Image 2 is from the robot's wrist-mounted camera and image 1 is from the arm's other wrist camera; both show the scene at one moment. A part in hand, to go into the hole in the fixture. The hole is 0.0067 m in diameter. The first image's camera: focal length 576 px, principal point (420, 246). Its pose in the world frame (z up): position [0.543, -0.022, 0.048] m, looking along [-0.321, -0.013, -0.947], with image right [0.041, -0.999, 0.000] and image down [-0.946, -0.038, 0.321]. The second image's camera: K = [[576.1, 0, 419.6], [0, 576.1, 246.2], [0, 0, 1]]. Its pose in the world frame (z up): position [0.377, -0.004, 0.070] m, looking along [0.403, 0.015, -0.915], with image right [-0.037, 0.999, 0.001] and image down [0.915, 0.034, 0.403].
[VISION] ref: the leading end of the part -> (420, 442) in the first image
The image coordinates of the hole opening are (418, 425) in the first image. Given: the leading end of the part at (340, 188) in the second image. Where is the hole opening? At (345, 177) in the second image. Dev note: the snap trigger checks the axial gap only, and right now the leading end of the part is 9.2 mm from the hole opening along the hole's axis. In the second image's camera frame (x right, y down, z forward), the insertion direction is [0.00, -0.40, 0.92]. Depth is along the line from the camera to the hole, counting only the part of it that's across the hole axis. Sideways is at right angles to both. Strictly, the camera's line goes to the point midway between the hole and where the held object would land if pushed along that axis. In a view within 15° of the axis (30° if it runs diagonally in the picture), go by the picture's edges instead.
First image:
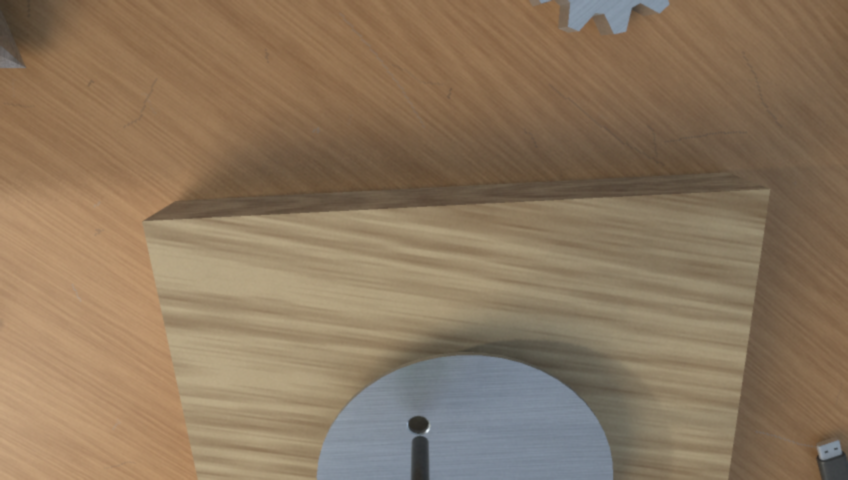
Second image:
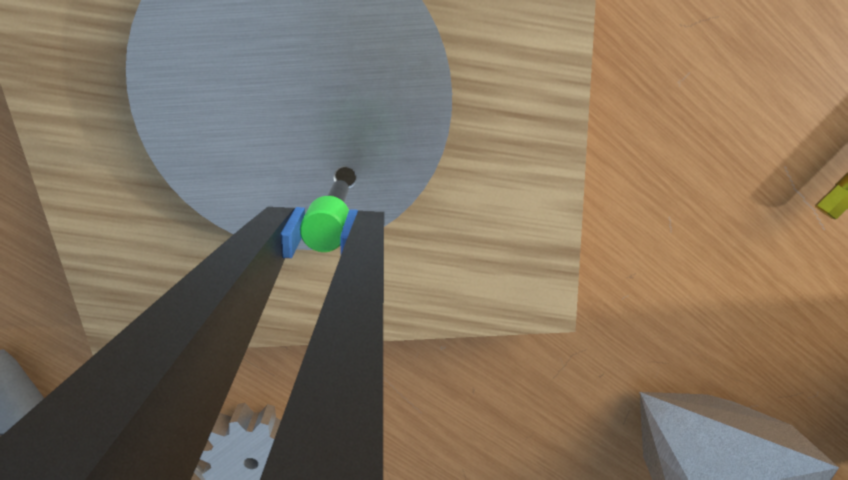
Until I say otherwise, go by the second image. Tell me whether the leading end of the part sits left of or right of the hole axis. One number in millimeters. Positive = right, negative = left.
-0.2
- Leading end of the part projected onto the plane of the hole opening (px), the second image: (343, 179)
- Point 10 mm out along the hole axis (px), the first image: (418, 446)
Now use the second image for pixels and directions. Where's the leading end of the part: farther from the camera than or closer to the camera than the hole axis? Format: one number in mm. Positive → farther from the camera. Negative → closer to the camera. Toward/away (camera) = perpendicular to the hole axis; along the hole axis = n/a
+0.8
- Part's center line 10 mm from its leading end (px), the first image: (420, 465)
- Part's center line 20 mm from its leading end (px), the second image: (330, 211)
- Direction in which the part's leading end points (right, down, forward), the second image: [0.00, -0.40, 0.92]
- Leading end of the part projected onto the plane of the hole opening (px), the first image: (420, 423)
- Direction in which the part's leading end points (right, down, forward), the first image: [0.00, -0.32, 0.95]
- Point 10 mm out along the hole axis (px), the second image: (341, 187)
